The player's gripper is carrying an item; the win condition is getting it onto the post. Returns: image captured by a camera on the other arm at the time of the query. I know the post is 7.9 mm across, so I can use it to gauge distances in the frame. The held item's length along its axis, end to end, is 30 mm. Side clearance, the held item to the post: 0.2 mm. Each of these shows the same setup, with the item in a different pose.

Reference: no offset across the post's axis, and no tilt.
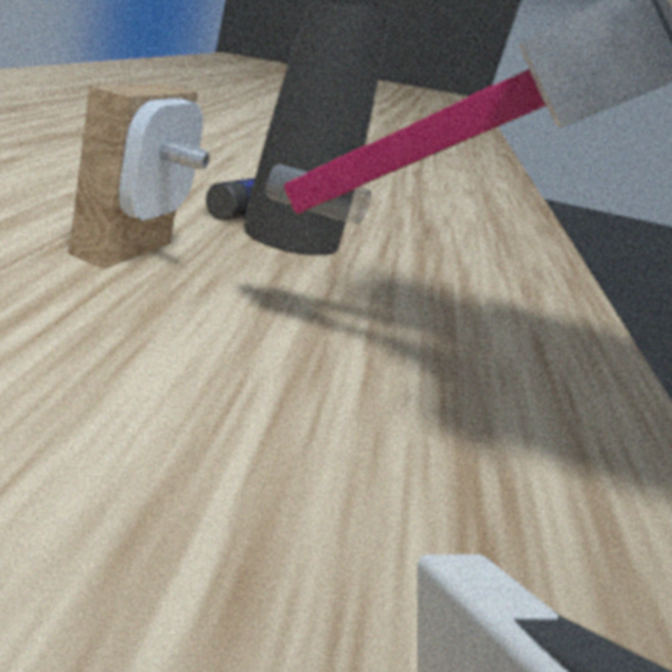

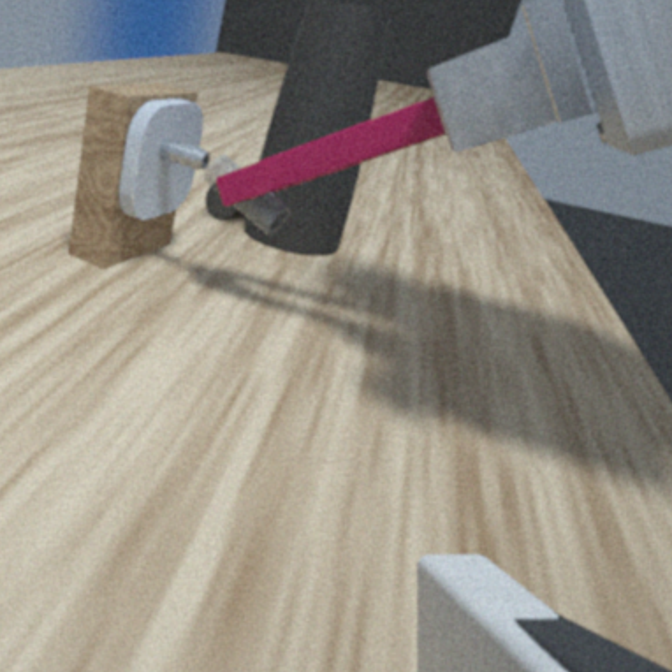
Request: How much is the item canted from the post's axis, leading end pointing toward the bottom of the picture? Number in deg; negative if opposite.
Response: -21

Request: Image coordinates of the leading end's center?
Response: (215, 168)

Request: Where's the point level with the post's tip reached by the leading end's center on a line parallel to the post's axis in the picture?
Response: (206, 165)

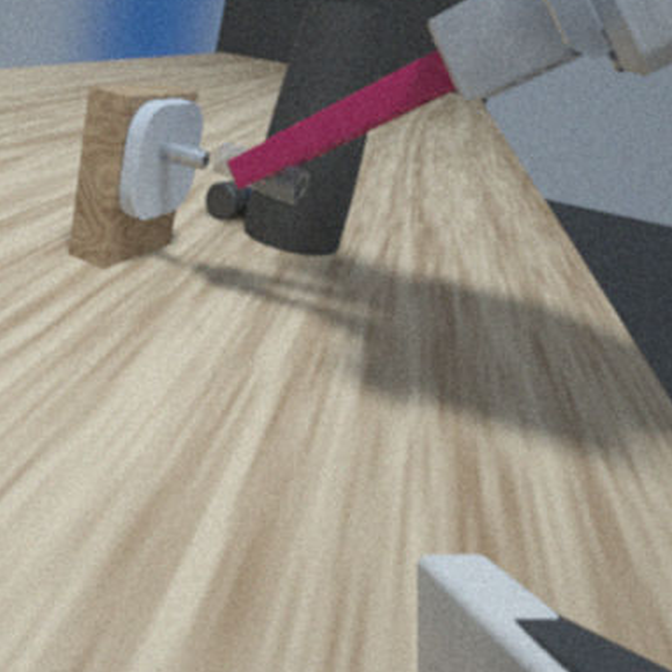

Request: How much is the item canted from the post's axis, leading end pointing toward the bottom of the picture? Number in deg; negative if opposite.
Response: -5

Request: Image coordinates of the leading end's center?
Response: (221, 157)

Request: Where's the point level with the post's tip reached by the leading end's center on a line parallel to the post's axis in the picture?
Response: (210, 154)

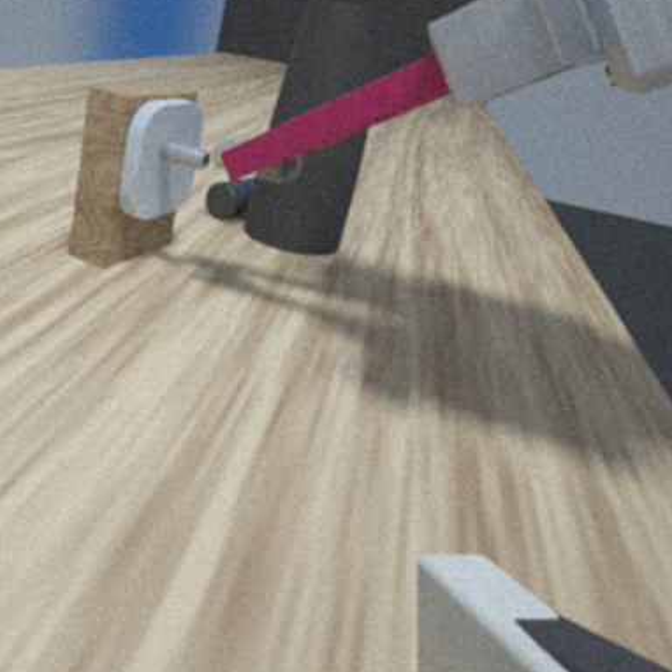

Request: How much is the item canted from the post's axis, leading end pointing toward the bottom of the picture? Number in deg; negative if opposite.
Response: +3

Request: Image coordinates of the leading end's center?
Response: (223, 153)

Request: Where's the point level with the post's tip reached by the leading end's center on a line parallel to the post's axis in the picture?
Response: (218, 151)

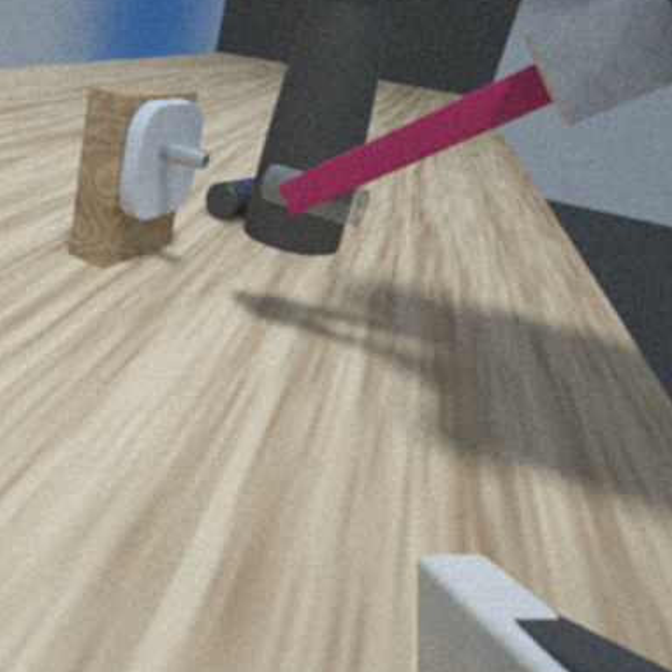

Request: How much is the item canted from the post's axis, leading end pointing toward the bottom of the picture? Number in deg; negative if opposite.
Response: 0

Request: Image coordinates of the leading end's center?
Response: (269, 181)

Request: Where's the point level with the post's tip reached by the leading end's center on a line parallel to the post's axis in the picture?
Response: (195, 159)

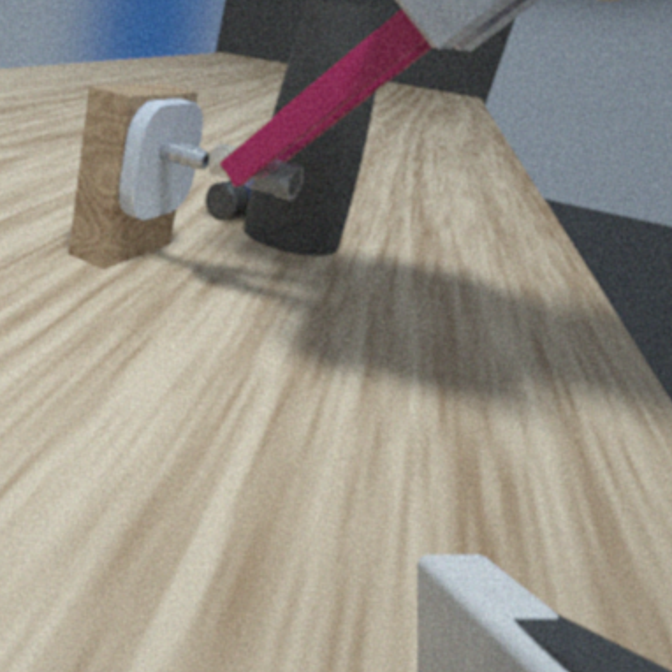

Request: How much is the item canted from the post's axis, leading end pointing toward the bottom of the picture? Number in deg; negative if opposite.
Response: -1

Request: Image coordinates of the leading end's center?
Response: (217, 159)

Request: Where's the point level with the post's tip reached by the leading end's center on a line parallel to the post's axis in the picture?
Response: (210, 157)
